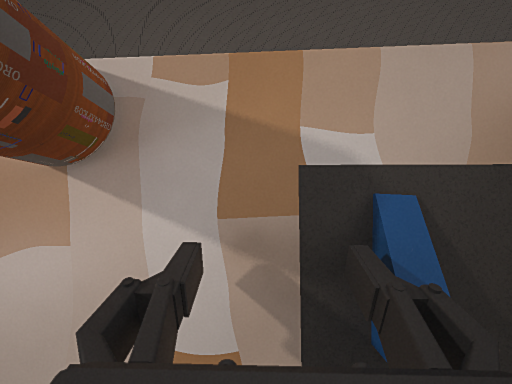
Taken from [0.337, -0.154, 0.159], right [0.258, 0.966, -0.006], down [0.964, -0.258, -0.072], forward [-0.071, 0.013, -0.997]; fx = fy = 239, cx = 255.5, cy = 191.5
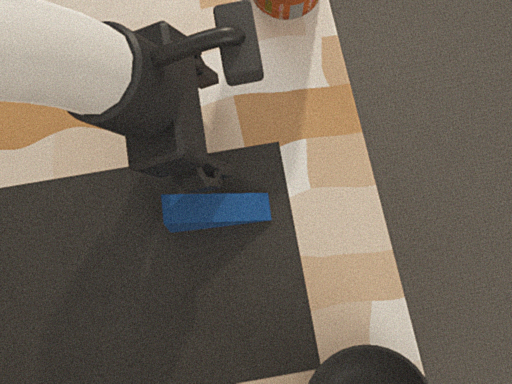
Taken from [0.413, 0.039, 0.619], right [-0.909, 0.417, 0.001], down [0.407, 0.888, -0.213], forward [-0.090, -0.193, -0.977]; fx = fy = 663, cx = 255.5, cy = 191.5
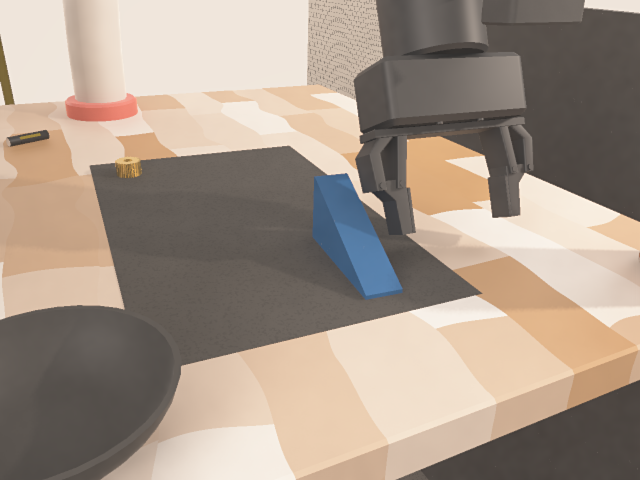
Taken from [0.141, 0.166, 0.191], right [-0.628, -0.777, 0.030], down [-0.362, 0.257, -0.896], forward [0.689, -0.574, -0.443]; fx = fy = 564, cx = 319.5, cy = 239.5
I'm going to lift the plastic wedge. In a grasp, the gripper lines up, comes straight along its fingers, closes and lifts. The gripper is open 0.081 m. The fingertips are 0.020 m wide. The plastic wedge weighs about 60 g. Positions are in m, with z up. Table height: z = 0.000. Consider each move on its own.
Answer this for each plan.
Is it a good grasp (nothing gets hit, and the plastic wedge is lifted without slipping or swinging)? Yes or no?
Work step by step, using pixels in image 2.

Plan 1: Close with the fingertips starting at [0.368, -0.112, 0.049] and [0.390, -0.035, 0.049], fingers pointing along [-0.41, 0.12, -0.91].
Open fingertips: [230, 156] and [244, 246]
Their height above the table: 0.049 m
Way in: clear.
Between the pads: nothing. They close 0.026 m to the side of it.
Answer: No

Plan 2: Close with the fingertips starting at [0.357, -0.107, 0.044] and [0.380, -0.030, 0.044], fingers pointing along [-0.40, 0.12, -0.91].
Open fingertips: [244, 158] and [256, 247]
Their height above the table: 0.044 m
Way in: clear.
Between the pads: nothing. They close 0.026 m to the side of it.
Answer: No

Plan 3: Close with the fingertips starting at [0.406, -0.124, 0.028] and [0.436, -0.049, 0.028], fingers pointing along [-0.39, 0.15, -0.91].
Open fingertips: [188, 168] and [191, 256]
Their height above the table: 0.028 m
Way in: clear.
The fingers overlap it by 0.029 m from their tips.
Width at the pads: 0.027 m
Once gripped, the pads press on it head-on.
Weight: about 60 g
Center of mass: [203, 211]
The pads can hold that.
Answer: Yes

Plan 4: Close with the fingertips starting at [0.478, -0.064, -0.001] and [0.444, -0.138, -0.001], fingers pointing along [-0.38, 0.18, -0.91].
Open fingertips: [145, 263] and [149, 179]
Their height above the table: -0.001 m
Way in: a finger hits the table at [133, 266].
Answer: No

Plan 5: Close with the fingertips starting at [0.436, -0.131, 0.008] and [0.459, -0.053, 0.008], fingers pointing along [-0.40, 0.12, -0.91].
Open fingertips: [158, 179] and [168, 264]
Their height above the table: 0.008 m
Way in: clear.
The fingers overlap it by 0.010 m from their tips.
Width at the pads: 0.025 m
Once gripped, the pads press on it head-on.
Weight: about 60 g
Center of mass: [203, 211]
The pads can hold that.
Answer: Yes

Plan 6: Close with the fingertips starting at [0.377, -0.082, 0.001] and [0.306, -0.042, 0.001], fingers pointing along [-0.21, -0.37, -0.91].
Open fingertips: [237, 202] and [322, 208]
Their height above the table: 0.001 m
Way in: a finger hits the plastic wedge at [223, 219].
Answer: No

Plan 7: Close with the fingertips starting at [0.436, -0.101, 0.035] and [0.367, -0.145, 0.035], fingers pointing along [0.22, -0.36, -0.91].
Open fingertips: [167, 201] and [217, 129]
Their height above the table: 0.035 m
Way in: a finger hits the plastic wedge at [173, 218].
Answer: No
